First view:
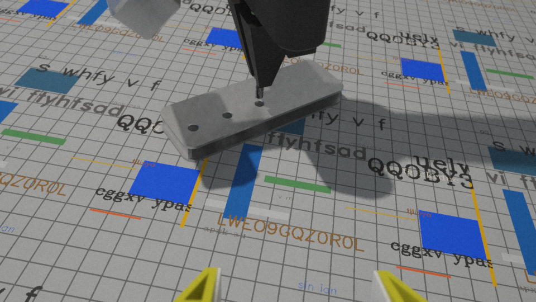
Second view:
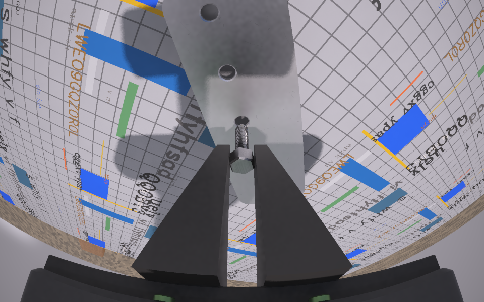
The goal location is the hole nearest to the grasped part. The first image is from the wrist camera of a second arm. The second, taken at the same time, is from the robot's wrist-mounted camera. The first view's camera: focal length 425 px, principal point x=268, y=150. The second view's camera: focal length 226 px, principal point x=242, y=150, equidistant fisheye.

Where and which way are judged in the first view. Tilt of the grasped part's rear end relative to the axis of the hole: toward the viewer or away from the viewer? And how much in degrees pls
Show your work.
If it were straight, the grasped part would be seen about 52° from end-on
It's seen about 52° from end-on
Its rear end leans 52 - 52 = 0°
=> 0 degrees

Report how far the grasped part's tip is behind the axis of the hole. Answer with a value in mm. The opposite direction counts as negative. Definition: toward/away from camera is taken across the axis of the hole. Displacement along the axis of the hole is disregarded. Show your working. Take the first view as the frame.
The first view: tip at x=258, y=96, hole at x=259, y=103
The second view: tip at x=241, y=129, hole at x=241, y=122
Let g be the gap along the axis, d the offset away from the first view's camera, and s the offset to the right in the first view
s ≈ -0.6 mm
In the first view it looks 4.6 mm out along the axis: 0.78 g + 0.63 d = 4.6
In the second view it looks -0.1 mm across the axis (right is positive): 0.91 d - 0.41 s = -0.1
Solving: g = 6.2 mm, d = -0.4 mm
=> -0.4
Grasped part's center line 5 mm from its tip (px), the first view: x=259, y=91
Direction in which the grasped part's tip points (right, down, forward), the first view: [-0.09, 0.70, 0.70]
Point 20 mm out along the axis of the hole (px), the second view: x=241, y=150
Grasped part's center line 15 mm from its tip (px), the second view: x=241, y=151
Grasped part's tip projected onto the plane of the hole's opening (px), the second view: x=241, y=121
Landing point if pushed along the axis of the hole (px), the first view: x=258, y=103
